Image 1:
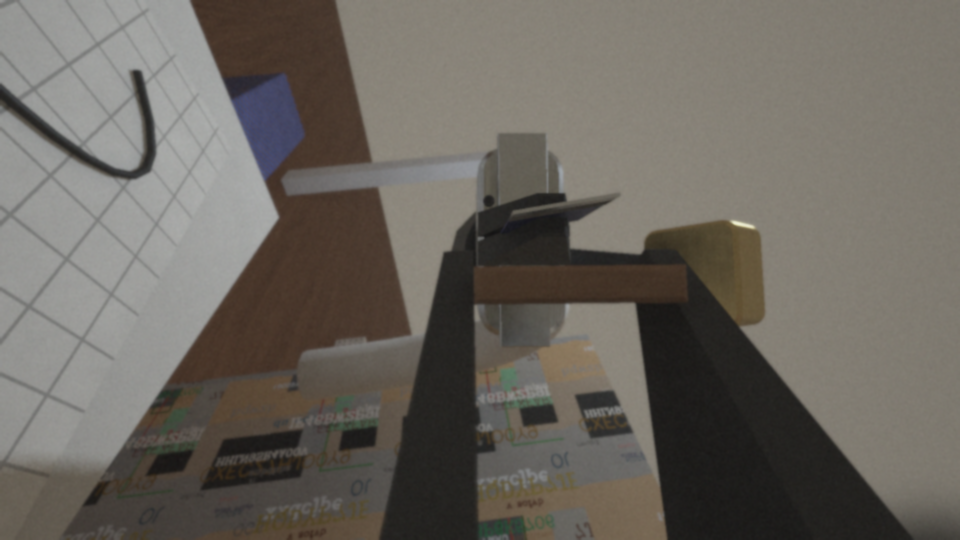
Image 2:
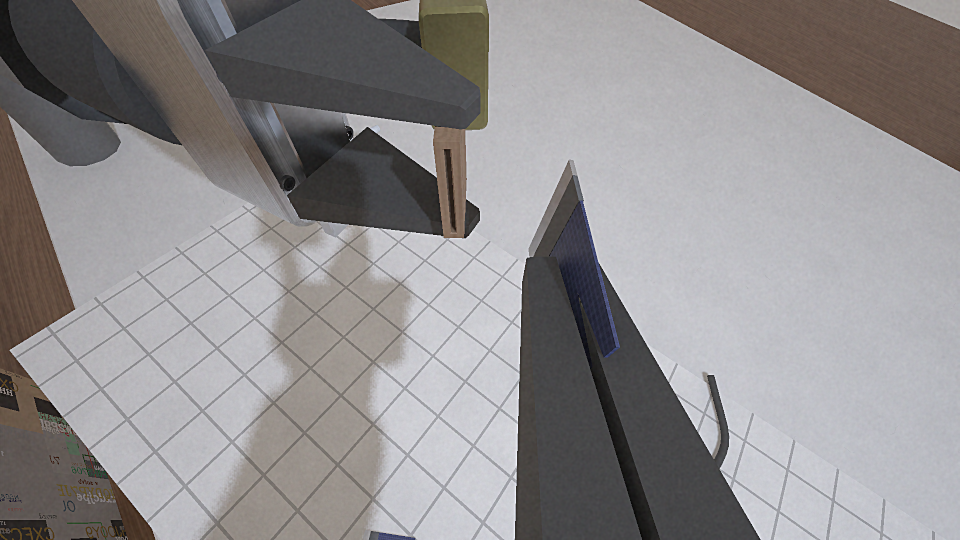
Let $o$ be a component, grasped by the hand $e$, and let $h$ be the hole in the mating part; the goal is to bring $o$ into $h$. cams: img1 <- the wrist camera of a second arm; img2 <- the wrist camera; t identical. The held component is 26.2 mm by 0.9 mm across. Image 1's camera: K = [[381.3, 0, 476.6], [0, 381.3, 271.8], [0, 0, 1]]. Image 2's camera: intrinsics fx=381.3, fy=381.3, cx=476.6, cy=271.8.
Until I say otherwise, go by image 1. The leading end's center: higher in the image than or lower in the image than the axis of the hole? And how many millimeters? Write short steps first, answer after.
Leading end at [567, 203], hole at [548, 290]
Gap along the axis ≈ 10.9 mm
Pushed straight in, it lands at [580, 189]
Its miss has a component of 100.8 px toward the top of the picture
Scale that way ≈ 4.76 px/mm
Offset = 100.8 / 4.76 = 21.2 mm
=> 21.2 mm higher
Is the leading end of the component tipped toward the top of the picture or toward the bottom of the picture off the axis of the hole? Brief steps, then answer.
Leading end at [567, 203]
10 mm back along its center line: [557, 211]
If it were straight, that would be at [557, 213]
The difference has a component of 1.7 px toward the top of the picture
At about 3.71 px/mm, that's 1.7 / 3.71 = 0.5 mm
Its back end leans asin(0.5 / 10) = 3° that way, so its leading end points toward the bottom of the picture
=> Down
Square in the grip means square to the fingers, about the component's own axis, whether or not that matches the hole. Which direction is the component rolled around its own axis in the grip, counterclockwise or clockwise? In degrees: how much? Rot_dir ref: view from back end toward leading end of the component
10° clockwise
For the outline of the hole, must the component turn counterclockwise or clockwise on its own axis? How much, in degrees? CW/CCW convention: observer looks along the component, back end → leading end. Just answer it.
10° counterclockwise
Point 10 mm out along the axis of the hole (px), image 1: [539, 291]
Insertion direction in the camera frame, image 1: [0.02, -0.08, -1.00]
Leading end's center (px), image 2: [547, 210]
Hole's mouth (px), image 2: [450, 196]
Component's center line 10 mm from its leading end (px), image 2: [554, 249]
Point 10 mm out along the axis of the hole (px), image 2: [448, 228]
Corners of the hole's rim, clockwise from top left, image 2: [443, 150], [450, 150], [456, 233], [450, 233]
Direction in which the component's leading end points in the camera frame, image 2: [-0.03, -0.83, 0.56]
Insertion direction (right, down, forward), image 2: [0.02, -0.83, 0.56]
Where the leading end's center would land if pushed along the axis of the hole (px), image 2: [543, 174]
